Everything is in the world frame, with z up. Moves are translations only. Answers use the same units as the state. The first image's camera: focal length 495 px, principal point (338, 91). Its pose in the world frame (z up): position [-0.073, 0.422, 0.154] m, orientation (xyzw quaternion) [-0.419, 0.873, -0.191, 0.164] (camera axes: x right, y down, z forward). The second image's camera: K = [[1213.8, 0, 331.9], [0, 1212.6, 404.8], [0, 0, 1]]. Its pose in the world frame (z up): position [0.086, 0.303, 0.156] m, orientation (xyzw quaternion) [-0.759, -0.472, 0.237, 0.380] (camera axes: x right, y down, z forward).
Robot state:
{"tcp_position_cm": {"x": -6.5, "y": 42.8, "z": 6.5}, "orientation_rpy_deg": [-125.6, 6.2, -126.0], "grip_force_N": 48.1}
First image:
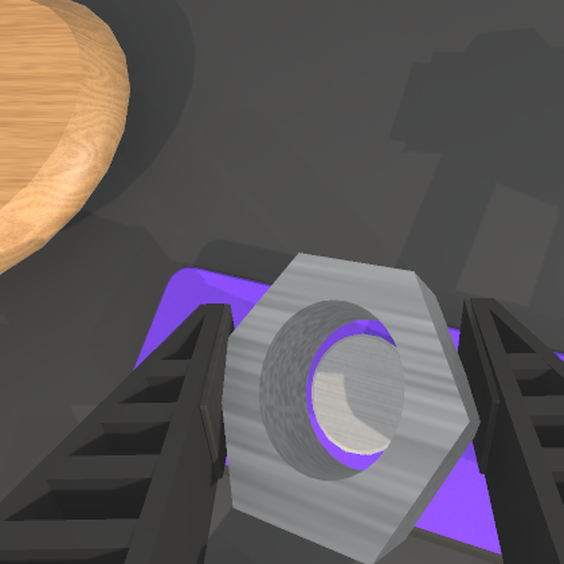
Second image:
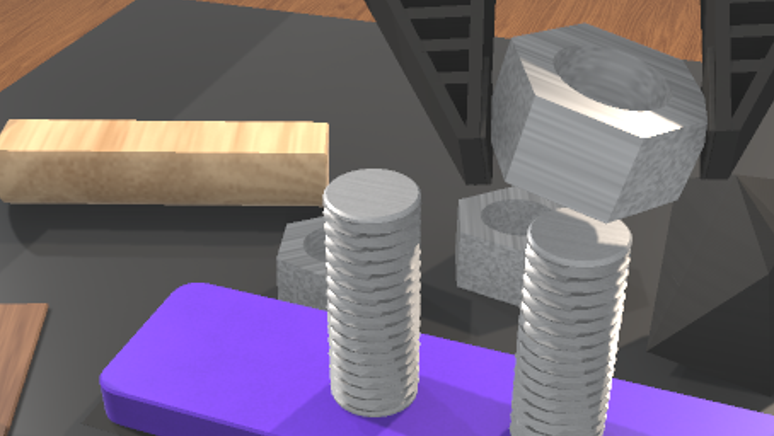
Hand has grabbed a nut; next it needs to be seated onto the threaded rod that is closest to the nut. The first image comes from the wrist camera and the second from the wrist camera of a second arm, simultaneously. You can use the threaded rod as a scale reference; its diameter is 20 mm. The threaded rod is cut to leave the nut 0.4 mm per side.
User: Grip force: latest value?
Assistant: 48.1 N
